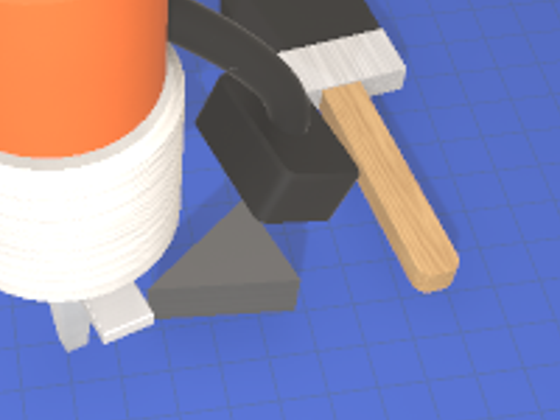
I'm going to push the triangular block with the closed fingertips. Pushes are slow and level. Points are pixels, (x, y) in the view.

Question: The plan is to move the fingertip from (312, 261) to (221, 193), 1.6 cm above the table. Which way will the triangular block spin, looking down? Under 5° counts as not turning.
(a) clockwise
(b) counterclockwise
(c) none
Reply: b
